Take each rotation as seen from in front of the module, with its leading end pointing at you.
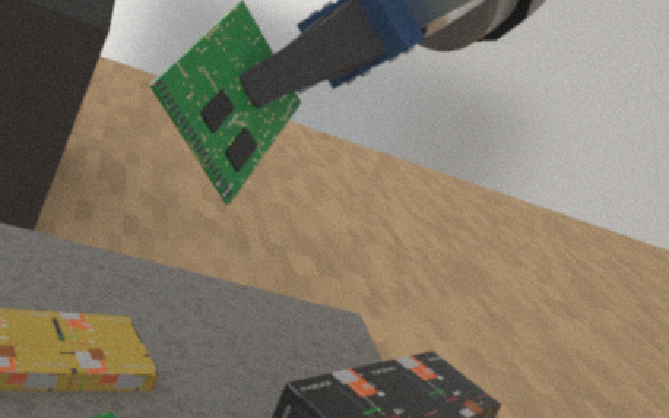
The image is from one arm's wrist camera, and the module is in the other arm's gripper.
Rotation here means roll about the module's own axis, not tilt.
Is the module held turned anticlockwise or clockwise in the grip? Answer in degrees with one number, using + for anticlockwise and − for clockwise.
-10
